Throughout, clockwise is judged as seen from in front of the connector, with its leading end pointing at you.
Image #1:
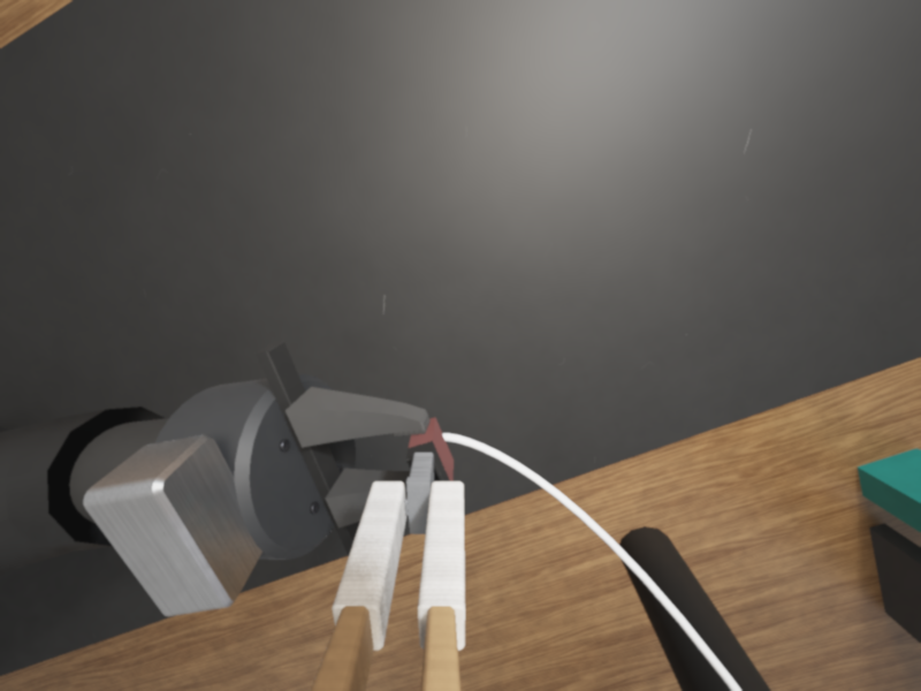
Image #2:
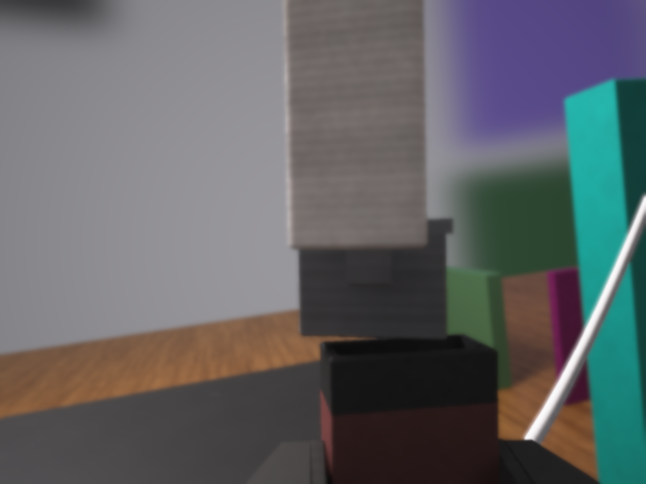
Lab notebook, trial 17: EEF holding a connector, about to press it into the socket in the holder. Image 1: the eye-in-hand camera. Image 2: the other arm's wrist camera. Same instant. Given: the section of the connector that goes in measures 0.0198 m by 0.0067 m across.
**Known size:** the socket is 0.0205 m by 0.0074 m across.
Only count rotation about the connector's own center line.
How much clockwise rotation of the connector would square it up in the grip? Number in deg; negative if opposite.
0

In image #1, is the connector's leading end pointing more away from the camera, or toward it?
away
